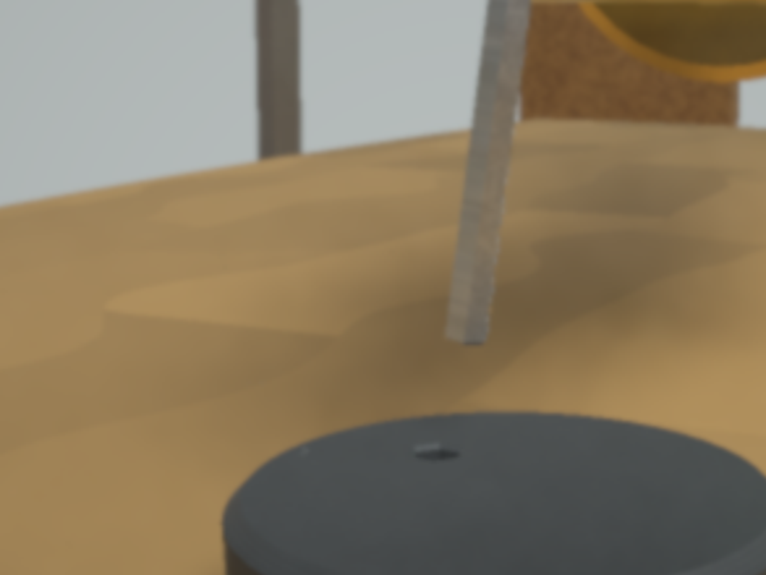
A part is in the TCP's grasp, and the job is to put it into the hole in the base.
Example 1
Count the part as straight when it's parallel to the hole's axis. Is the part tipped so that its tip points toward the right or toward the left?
Its tip points toward the left.

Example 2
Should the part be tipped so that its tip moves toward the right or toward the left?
Its tip should move toward the right.

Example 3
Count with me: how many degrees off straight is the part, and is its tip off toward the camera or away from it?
3 degrees, away from the camera.

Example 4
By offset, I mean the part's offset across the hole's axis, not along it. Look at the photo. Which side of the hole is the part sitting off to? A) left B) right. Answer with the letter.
B

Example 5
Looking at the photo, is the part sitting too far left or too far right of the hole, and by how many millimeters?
Too far right, 3.1 mm

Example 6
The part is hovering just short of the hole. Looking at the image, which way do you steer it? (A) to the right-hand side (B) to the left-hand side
B

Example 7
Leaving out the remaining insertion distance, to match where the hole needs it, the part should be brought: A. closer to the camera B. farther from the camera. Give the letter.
A

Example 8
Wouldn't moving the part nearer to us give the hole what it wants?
Yes
